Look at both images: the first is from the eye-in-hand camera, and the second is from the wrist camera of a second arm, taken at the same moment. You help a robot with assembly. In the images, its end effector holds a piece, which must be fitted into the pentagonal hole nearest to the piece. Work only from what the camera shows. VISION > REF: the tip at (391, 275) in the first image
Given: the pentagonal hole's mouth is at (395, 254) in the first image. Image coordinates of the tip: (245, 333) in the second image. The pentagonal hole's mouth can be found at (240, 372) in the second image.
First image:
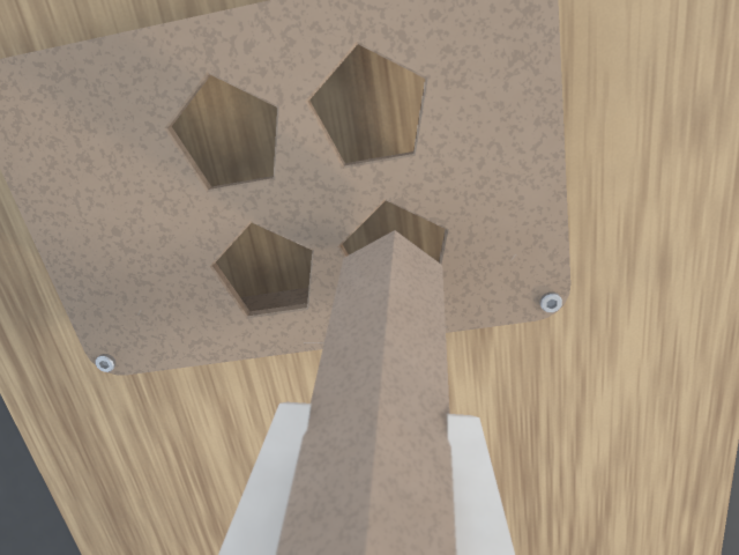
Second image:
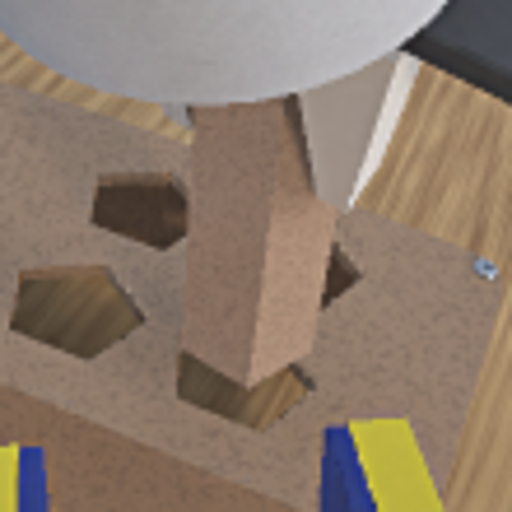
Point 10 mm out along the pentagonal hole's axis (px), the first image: (394, 269)
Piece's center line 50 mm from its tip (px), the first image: (377, 436)
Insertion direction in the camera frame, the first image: [0.06, -0.42, 0.91]
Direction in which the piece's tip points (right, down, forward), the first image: [0.08, -0.55, 0.83]
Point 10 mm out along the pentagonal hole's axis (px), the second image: (250, 336)
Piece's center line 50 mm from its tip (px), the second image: (268, 132)
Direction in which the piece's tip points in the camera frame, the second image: [0.09, 0.56, 0.82]
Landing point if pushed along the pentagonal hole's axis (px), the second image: (234, 373)
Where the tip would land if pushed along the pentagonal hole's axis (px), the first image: (392, 257)
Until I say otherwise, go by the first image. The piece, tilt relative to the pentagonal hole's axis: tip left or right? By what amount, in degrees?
Right, 1°
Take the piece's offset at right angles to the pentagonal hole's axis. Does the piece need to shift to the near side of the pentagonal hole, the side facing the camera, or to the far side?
near
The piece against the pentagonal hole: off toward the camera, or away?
away
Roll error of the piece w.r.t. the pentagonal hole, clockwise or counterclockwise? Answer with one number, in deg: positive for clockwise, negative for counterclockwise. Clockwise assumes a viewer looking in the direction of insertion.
13
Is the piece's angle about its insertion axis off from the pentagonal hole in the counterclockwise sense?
No.
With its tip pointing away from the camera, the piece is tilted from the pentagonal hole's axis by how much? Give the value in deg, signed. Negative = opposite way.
-9
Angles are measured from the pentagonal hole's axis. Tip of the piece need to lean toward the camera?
No
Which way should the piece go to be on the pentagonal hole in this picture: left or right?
right
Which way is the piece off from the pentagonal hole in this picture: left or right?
left
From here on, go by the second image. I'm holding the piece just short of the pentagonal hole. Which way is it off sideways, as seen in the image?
Left.
